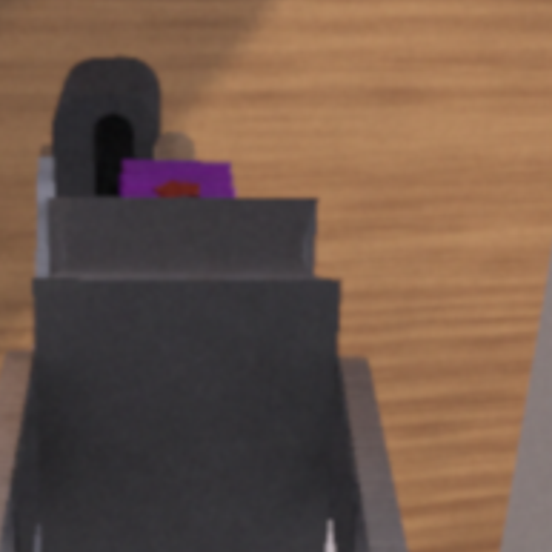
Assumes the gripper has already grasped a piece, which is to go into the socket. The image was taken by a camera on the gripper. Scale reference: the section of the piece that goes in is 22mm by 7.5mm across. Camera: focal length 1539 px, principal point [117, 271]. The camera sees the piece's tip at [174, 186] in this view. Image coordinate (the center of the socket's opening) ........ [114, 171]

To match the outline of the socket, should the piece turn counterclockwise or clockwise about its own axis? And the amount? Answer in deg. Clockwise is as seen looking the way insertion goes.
2° counterclockwise

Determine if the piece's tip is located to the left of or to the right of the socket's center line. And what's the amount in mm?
11.3 mm right

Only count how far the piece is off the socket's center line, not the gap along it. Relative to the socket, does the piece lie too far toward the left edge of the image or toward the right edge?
It lies too far toward the right edge.

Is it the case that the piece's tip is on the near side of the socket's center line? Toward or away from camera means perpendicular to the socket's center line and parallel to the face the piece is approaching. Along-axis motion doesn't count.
no

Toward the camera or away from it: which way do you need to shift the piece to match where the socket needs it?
Toward

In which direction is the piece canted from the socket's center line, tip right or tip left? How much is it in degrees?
2° left

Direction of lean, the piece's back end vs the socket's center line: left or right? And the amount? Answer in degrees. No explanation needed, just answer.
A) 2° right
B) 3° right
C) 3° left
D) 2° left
A

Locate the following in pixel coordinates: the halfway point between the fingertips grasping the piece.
[185, 391]

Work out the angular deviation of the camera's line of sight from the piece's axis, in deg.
19

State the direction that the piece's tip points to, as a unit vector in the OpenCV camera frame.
[0.02, -0.38, 0.92]

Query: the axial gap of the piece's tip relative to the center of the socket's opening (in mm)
0.3

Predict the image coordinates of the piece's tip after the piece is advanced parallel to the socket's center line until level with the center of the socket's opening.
[174, 185]
